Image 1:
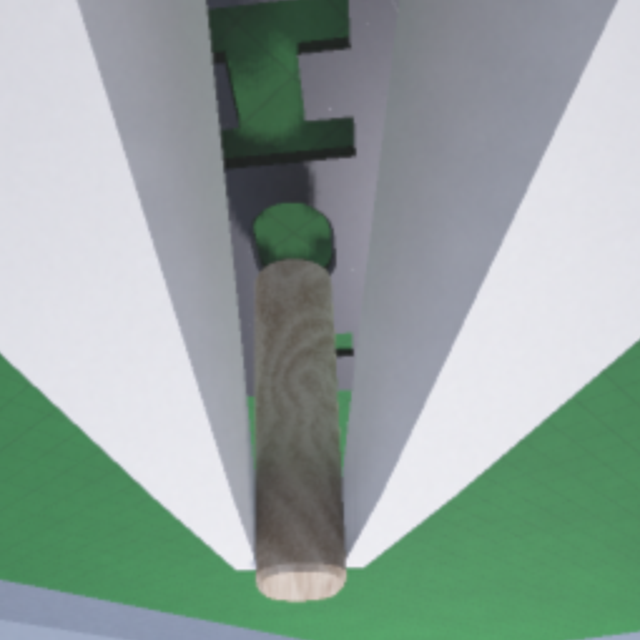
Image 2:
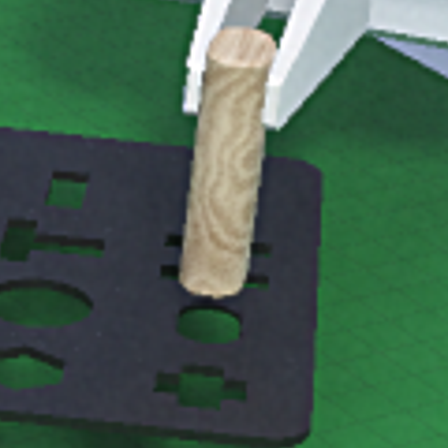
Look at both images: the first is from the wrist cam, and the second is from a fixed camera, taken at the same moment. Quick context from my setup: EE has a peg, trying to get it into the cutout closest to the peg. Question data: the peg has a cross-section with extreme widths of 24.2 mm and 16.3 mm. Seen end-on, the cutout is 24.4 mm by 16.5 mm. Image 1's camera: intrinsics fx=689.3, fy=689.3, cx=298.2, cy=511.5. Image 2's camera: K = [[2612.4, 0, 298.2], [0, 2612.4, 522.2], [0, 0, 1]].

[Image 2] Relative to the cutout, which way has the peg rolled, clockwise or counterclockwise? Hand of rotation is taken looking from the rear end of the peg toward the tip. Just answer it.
clockwise
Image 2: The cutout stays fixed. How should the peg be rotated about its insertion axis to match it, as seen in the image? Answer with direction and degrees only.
counterclockwise 7 degrees
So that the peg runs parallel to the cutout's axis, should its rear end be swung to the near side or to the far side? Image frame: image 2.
far side
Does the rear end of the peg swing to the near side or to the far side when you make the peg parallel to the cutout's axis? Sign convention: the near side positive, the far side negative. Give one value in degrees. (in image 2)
-2
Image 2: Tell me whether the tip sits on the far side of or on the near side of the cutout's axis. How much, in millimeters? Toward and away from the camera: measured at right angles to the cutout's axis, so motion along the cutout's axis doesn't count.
0.0 mm
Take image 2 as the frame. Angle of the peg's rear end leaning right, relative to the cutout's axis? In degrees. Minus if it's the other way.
1
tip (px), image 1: (293, 293)
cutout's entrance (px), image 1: (293, 249)
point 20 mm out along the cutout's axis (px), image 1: (293, 324)
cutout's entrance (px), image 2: (209, 320)
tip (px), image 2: (212, 278)
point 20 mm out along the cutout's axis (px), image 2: (215, 251)
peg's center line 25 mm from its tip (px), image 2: (223, 191)
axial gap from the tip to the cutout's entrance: 12.1 mm
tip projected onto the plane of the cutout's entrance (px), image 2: (208, 320)
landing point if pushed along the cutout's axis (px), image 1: (293, 249)
